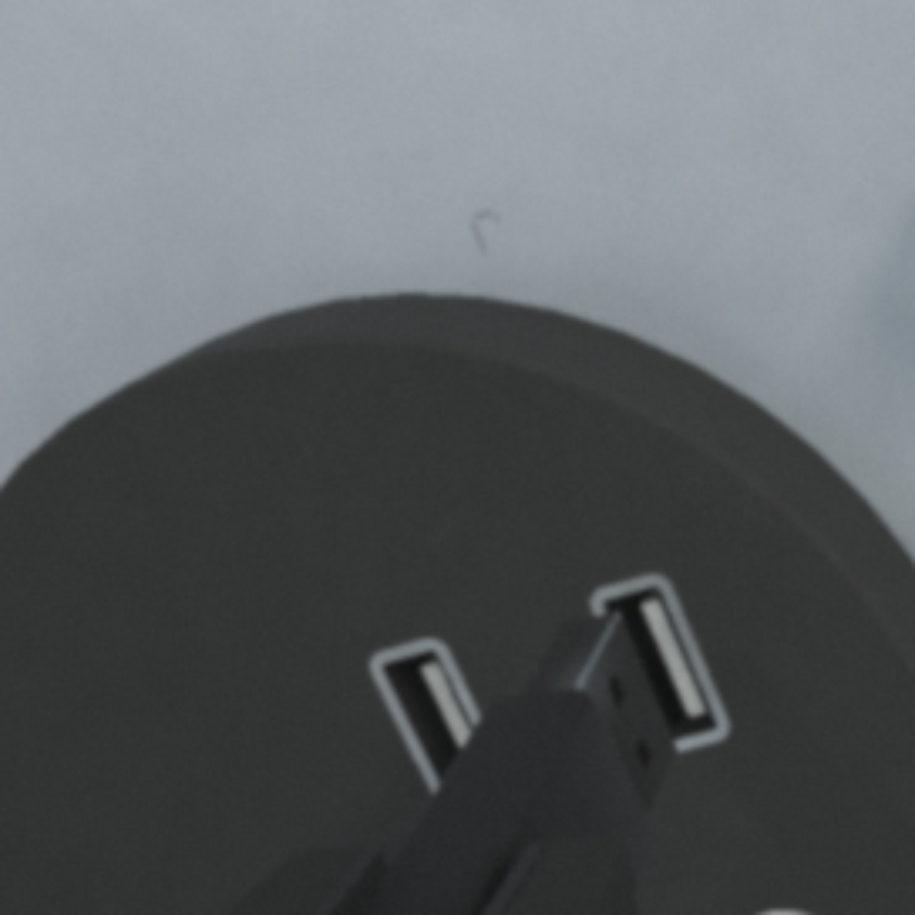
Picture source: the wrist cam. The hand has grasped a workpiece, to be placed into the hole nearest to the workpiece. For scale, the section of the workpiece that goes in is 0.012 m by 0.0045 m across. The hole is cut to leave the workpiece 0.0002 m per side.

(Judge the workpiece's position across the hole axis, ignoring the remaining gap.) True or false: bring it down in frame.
True

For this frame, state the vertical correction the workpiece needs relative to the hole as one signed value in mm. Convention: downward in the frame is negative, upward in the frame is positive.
-2.2 mm

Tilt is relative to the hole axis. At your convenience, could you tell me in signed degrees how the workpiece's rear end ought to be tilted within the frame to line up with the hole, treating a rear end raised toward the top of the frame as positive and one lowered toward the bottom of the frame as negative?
+10°

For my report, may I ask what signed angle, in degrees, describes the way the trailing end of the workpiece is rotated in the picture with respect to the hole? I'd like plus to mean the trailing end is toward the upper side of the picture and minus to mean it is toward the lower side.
-10°

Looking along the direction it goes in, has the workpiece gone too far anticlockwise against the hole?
No

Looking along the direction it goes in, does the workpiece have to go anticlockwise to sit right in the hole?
Yes

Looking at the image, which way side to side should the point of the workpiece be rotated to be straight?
Left

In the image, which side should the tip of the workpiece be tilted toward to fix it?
Left

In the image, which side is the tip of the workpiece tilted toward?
Right
